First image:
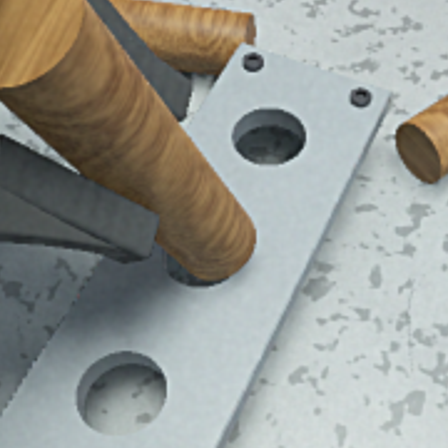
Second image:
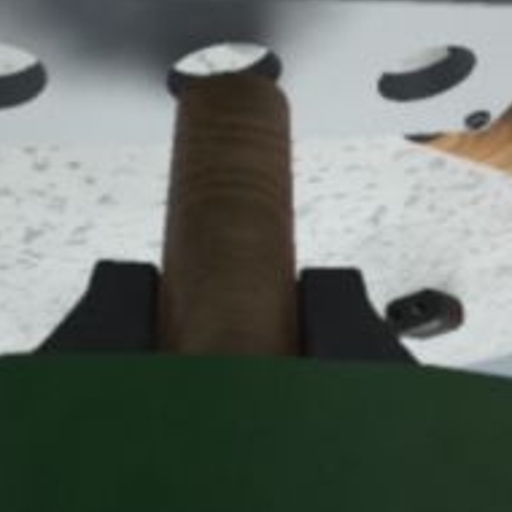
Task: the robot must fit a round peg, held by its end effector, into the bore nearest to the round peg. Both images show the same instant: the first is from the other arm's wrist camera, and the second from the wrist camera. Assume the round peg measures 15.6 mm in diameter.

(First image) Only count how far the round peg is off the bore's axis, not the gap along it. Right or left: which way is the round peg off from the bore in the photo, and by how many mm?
Right, 3 mm
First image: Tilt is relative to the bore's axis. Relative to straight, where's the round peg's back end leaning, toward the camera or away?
It's leaning toward the camera.
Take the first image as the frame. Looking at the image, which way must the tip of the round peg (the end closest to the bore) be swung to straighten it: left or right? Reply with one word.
left
